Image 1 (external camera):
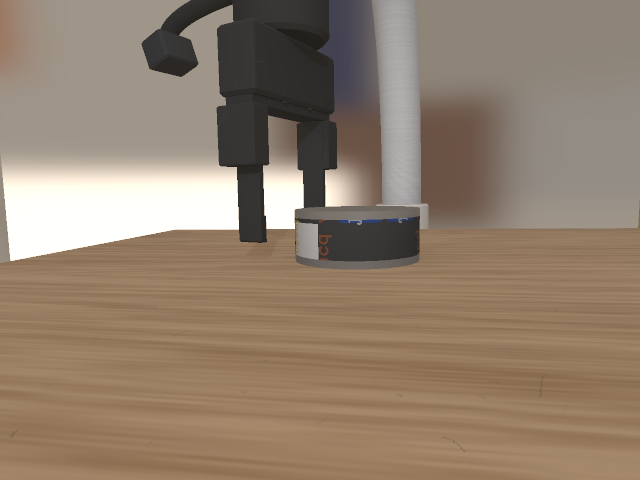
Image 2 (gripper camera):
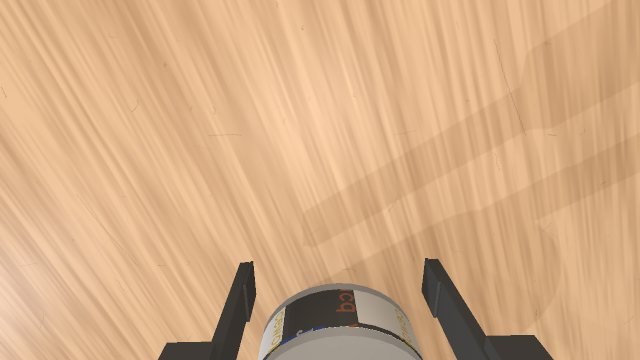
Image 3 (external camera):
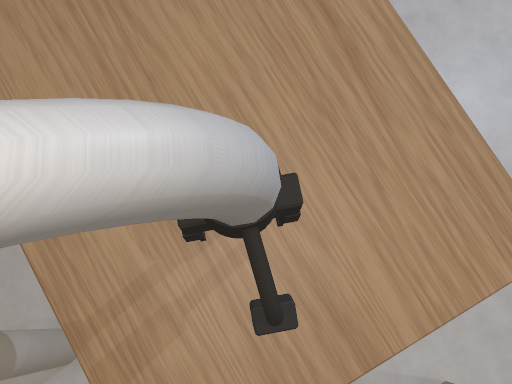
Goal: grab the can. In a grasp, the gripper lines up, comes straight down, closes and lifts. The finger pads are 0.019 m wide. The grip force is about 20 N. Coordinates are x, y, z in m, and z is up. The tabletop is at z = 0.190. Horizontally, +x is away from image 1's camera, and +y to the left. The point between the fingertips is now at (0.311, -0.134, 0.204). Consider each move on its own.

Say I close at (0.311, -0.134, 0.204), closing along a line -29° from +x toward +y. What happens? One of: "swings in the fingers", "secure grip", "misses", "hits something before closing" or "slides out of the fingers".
misses

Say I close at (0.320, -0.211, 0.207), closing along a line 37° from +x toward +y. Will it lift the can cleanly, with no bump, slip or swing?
No

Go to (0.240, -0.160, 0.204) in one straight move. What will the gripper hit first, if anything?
The can

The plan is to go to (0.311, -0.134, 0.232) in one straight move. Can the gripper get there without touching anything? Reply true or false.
true

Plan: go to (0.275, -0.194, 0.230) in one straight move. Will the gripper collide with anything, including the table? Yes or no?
Yes

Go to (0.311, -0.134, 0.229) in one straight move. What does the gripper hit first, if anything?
Nothing

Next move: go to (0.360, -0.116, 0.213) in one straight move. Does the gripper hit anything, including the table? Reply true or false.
false
